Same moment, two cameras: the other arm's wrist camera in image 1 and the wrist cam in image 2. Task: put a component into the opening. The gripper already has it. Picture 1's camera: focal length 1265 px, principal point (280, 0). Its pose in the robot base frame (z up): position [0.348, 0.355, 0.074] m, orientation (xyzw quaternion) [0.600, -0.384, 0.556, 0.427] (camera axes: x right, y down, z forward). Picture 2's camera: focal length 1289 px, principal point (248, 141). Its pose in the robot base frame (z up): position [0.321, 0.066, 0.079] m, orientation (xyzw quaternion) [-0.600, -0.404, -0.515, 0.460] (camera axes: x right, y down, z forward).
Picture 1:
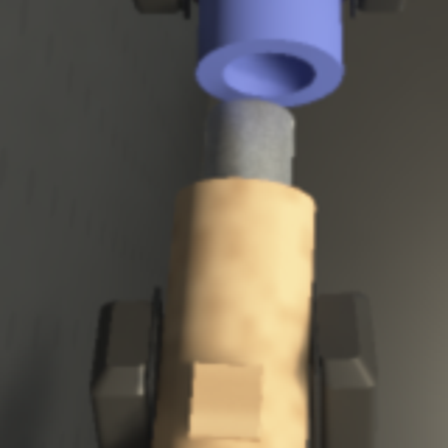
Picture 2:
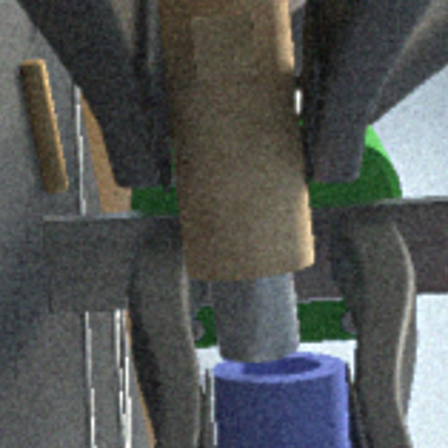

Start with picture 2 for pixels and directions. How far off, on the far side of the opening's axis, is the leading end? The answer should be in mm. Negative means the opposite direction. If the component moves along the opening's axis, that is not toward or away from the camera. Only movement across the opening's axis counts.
-4.6

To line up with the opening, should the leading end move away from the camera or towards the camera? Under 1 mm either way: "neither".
away

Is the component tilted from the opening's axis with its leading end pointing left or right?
right

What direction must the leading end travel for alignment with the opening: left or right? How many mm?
2.3 mm right

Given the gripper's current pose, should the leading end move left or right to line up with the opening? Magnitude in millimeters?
2.3 mm right
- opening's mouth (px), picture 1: (269, 75)
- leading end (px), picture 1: (250, 115)
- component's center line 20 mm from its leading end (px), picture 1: (239, 284)
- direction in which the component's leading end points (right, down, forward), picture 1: [0.05, -0.87, 0.48]
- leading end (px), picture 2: (259, 351)
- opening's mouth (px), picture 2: (278, 366)
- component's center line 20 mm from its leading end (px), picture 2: (242, 191)
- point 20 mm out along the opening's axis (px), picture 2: (270, 209)
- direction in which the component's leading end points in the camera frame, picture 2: [0.11, 0.99, 0.10]
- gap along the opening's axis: 3.0 mm
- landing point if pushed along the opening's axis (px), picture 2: (260, 375)
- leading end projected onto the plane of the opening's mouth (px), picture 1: (250, 93)
